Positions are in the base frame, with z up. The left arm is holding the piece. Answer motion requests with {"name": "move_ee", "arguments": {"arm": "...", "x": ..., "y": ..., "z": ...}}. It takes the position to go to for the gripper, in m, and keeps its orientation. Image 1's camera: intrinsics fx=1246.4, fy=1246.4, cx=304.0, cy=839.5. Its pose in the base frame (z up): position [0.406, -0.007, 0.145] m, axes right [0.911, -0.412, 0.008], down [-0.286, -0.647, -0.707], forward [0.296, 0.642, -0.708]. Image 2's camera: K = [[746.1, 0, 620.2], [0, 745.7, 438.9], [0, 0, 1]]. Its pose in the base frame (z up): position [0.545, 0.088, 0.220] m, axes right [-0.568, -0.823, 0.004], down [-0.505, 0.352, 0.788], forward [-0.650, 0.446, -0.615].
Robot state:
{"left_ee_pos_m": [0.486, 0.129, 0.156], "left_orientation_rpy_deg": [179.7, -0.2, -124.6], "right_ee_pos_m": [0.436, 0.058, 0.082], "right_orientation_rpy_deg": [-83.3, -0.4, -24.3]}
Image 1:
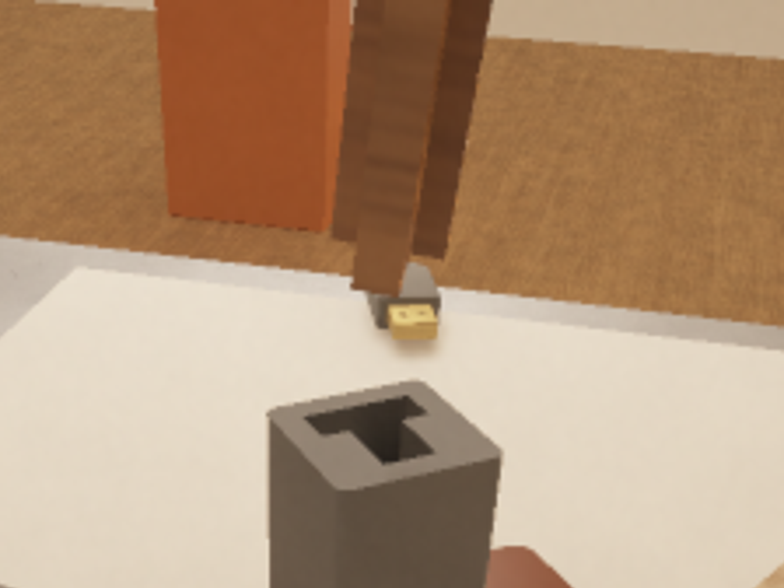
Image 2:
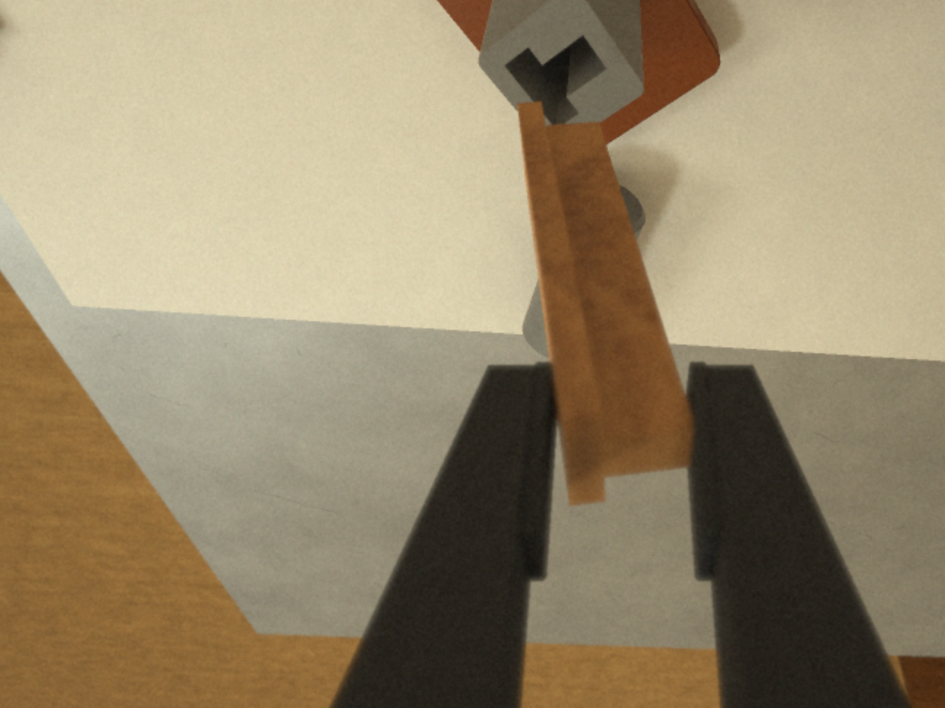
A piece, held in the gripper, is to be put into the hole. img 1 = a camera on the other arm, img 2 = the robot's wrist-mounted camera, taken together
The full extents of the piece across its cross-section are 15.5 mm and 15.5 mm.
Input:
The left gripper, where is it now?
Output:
[0.486, 0.129, 0.156]
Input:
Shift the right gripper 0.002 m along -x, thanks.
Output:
{"name": "move_ee", "arguments": {"arm": "right", "x": 0.434, "y": 0.058, "z": 0.082}}
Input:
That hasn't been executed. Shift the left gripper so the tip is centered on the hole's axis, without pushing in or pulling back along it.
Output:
{"name": "move_ee", "arguments": {"arm": "left", "x": 0.487, "y": 0.129, "z": 0.156}}
